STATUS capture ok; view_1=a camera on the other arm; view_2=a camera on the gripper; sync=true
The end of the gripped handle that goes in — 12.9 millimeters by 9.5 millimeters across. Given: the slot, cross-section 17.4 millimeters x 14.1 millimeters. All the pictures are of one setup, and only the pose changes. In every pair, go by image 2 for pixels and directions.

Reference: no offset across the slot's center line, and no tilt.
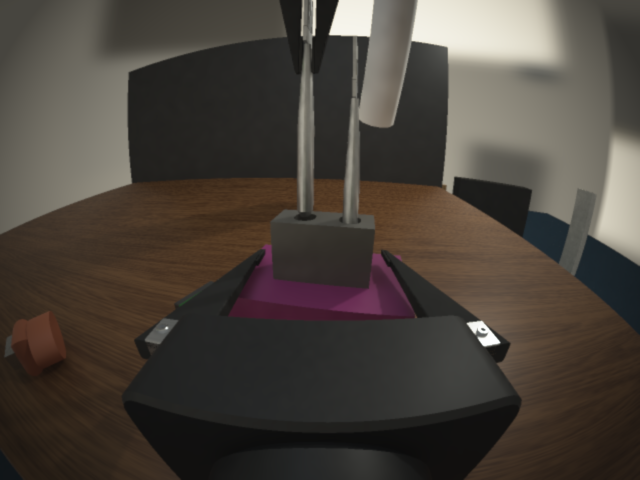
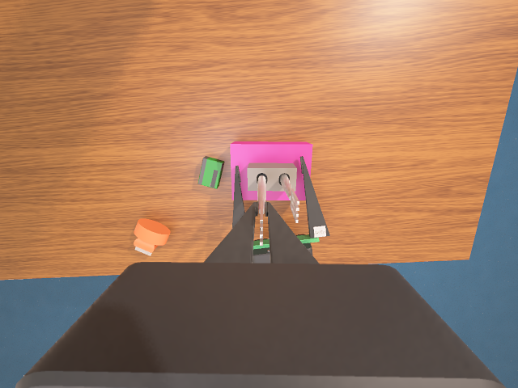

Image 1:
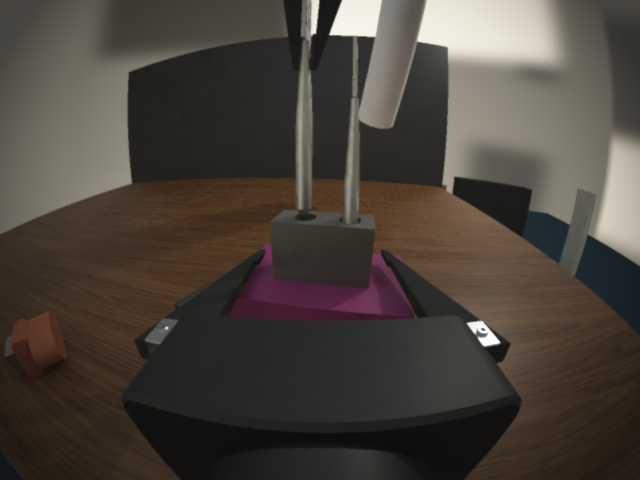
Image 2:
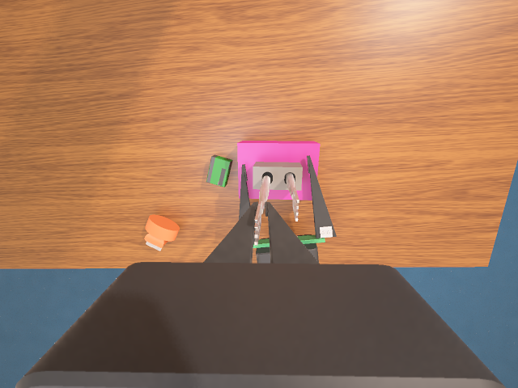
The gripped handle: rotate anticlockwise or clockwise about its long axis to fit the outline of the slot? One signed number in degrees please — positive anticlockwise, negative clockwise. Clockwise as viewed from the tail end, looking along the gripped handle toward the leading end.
0

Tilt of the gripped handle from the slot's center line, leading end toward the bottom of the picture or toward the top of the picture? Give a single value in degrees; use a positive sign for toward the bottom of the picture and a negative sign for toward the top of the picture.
0
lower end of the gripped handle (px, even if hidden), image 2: [266, 180]
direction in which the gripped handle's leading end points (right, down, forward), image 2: [0.08, -0.29, 0.95]

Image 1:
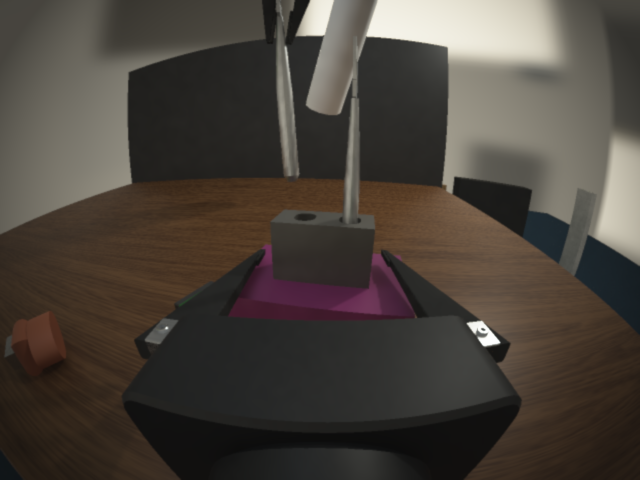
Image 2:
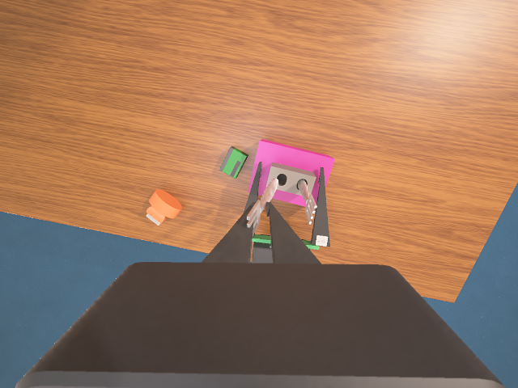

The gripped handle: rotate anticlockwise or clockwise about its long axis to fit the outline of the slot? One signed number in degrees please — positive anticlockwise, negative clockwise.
-13

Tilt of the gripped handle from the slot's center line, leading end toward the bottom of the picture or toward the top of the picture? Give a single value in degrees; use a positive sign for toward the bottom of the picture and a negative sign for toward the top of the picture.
1
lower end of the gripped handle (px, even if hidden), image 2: [275, 182]
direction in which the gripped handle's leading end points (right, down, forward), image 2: [0.19, -0.26, 0.95]

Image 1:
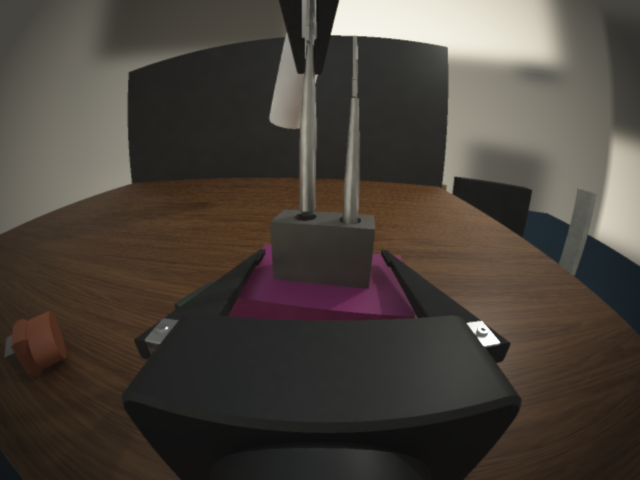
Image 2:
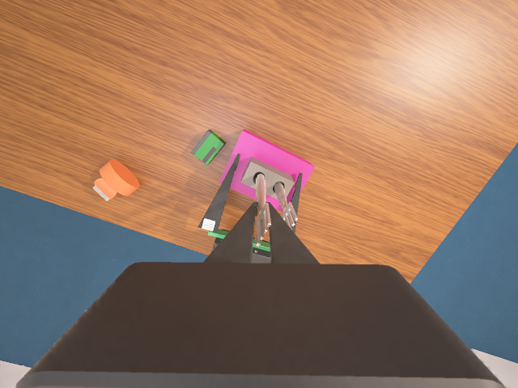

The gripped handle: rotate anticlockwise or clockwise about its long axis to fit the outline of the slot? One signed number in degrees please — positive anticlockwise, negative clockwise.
0

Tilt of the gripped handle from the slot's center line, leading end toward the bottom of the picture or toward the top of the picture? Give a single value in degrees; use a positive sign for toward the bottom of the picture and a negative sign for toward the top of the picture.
0
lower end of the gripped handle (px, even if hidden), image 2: [260, 177]
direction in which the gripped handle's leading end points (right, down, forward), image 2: [-0.01, -0.32, 0.95]

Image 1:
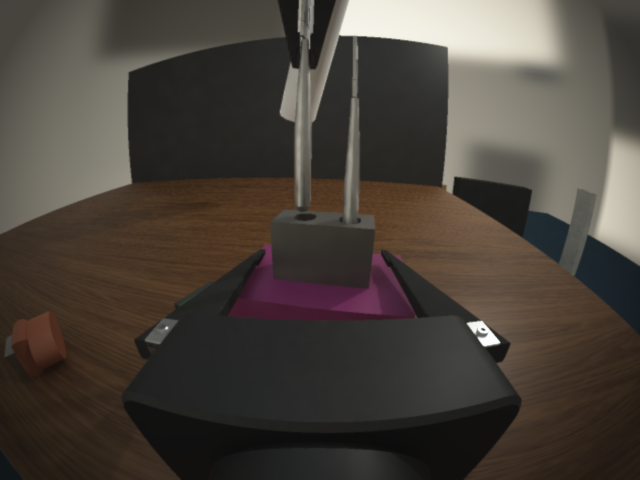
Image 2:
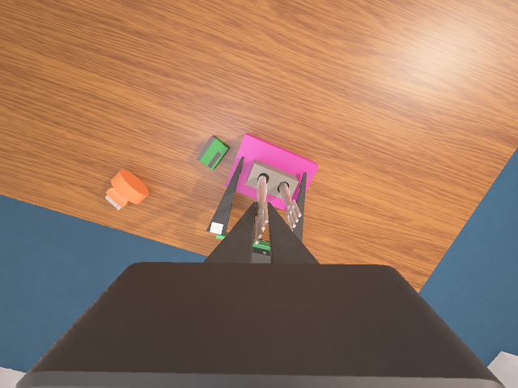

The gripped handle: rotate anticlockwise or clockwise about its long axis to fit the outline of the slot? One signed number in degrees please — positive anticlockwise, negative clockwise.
0

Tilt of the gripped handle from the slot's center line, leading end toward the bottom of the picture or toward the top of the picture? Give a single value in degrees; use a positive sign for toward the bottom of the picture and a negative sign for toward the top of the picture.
0
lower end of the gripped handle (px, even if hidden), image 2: [261, 179]
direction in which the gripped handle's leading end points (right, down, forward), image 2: [0.01, -0.30, 0.95]

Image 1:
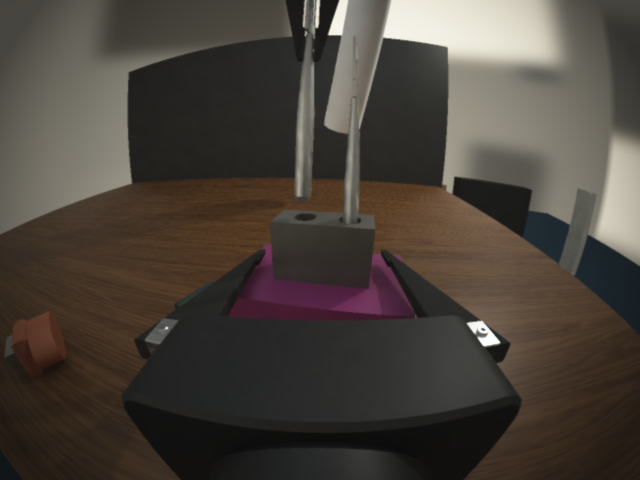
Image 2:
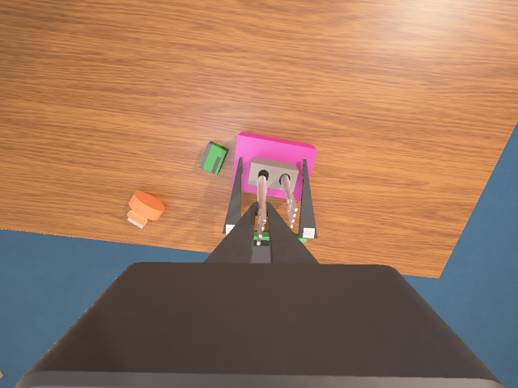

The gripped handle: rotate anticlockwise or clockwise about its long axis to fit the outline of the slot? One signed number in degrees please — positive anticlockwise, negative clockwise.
3

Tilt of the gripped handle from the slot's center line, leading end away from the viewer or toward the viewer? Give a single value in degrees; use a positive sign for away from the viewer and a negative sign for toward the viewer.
4
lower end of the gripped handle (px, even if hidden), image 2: [261, 179]
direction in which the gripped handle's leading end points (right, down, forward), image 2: [0.01, -0.30, 0.95]
